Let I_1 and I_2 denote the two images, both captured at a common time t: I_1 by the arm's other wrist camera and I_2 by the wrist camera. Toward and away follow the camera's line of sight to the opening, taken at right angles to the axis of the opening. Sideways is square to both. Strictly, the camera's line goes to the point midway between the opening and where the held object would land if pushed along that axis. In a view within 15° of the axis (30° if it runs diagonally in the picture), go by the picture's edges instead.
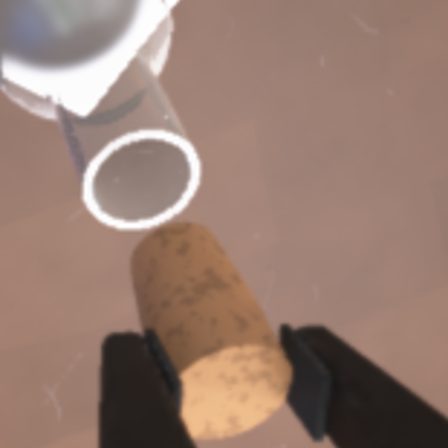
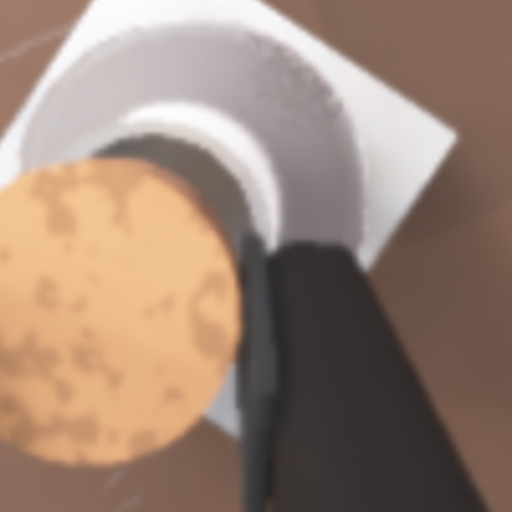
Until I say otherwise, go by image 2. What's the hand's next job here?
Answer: It's lined up and straight, so slide it straight in.
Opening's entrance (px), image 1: [142, 181]
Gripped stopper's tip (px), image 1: [174, 258]
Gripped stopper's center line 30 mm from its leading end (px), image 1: [226, 386]
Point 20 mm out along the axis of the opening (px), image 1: [170, 250]
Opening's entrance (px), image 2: [151, 237]
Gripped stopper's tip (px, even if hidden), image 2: [130, 263]
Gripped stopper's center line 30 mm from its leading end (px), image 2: [88, 311]
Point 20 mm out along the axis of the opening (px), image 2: [132, 259]
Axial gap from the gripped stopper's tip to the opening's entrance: 22.2 mm
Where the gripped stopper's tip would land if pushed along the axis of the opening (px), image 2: [151, 238]
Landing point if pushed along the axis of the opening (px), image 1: [142, 180]

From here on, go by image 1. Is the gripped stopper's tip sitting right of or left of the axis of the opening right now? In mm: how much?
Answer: 0.0 mm

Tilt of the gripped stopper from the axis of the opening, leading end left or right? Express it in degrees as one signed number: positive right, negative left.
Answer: 0
